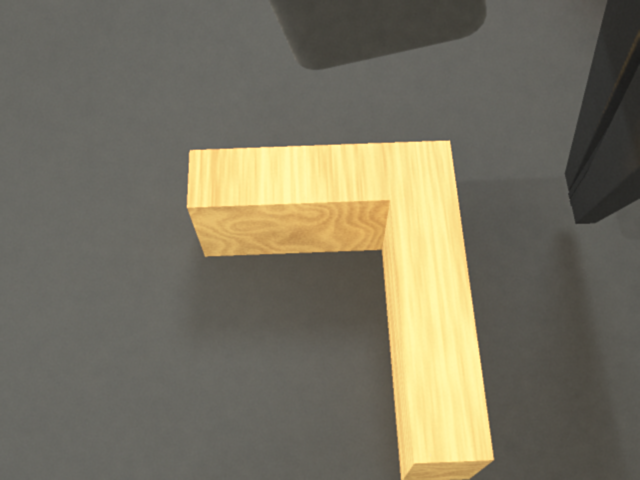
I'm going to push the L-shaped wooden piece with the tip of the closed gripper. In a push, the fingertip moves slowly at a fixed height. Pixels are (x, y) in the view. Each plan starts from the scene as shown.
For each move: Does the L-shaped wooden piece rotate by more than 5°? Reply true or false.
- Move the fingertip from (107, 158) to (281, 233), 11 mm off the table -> false
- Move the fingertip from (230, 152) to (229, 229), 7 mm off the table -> true
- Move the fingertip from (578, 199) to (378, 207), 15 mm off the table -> true
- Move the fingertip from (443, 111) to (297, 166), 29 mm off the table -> true
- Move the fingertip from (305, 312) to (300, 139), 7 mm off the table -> true
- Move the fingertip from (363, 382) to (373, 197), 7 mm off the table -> false
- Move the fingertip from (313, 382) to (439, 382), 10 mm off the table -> true
